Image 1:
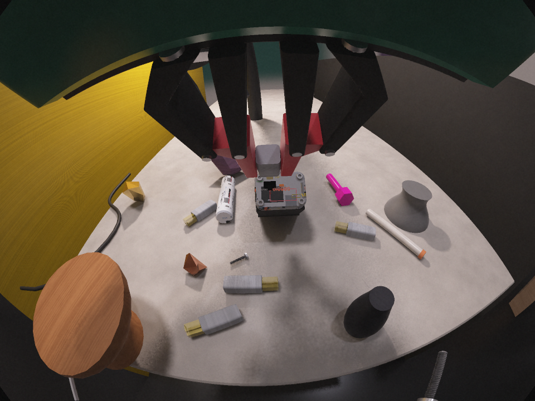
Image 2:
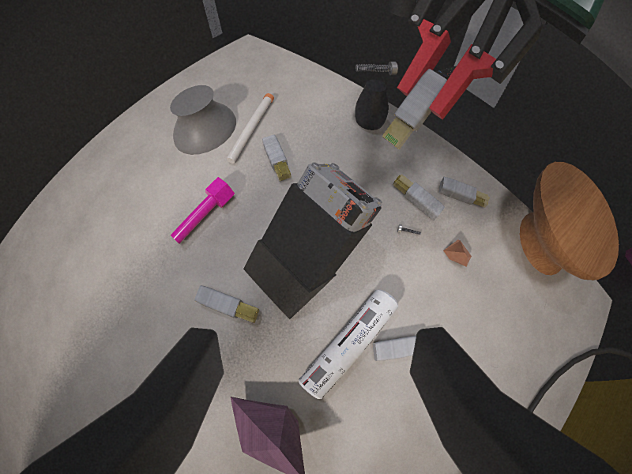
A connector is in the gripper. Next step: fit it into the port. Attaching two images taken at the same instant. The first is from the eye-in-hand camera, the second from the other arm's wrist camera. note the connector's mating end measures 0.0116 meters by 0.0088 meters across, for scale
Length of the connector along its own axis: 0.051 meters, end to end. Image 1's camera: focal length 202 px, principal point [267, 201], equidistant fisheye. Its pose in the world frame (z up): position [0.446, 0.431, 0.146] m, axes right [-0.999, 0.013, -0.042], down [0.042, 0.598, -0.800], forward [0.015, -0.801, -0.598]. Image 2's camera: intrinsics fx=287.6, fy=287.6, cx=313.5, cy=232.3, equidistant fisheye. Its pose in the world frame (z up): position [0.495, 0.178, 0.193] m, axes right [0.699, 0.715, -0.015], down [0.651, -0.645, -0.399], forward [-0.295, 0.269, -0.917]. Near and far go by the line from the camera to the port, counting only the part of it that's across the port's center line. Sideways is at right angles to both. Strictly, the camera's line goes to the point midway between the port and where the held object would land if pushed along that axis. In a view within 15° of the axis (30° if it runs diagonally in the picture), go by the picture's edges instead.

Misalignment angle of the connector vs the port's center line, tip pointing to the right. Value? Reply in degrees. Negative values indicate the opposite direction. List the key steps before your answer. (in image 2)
Tip at [390, 143]
50 mm back along its center line: [438, 78]
If it were straight, that would be at [436, 74]
The difference has a component of 3.5 px to the right
At about 1.74 px/mm, that's 3.5 / 1.74 = 2.0 mm
Its tail end leans asin(2.0 / 50) = 2° that way, so its tip points to the left
Final answer: -2
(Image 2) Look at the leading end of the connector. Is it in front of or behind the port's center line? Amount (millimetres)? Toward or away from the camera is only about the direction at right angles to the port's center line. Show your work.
Image 2: tip at [390, 143], port at [355, 195]
Image 1: tip at [269, 172], port at [269, 184]
Let g be the gap along the axis, d the offset away from image 2's camera, and s the offset to the right in image 2
s ≈ -0.1 mm
In image 2 it looks 37.6 mm out along the axis: 0.95 g + 0.3 d = 37.6
In image 1 it looks 9.6 mm out along the axis: 0.25 g - 0.93 d - 0.28 s = 9.6
Solving: g = 39.5 mm, d = 0.3 mm
Final answer: behind, 0.3 mm
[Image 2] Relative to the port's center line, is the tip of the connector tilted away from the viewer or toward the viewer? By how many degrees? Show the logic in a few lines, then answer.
If it were straight, the connector would be seen about 85° from end-on
It's seen about 90° from end-on
Its tail end leans 90 - 85 = 5° away from the viewer, so its tip points toward the viewer
Final answer: toward, 5 degrees
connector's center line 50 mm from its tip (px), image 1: [267, 154]
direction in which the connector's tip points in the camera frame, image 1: [0.03, 0.07, 1.00]
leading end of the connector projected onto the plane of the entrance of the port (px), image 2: [355, 194]
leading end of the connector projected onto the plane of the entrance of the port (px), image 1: [270, 184]
